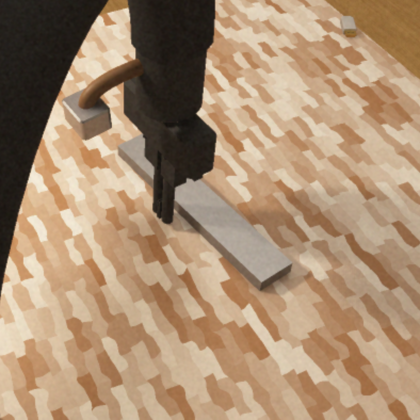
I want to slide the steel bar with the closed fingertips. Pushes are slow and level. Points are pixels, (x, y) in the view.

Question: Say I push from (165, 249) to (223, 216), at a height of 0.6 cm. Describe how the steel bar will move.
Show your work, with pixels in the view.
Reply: In the view, it goes mostly right.
The center of mass is at (197, 204).
The push's line passes below the center of mass.
Pushing right, below the center of mass, turns it counterclockwise.
Answer: It slides, and turns counterclockwise by about 15° (seen from above).
